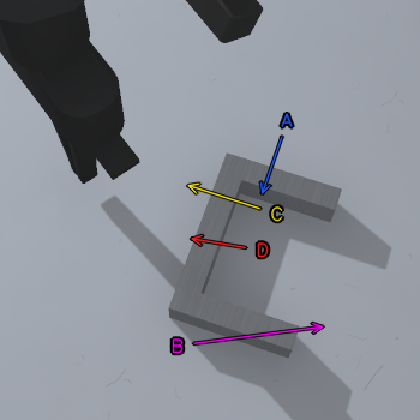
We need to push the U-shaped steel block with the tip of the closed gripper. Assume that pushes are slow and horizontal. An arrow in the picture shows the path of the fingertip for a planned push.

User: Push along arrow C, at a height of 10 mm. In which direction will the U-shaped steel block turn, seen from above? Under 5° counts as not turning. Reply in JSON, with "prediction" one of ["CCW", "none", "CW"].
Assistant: {"prediction": "CCW"}
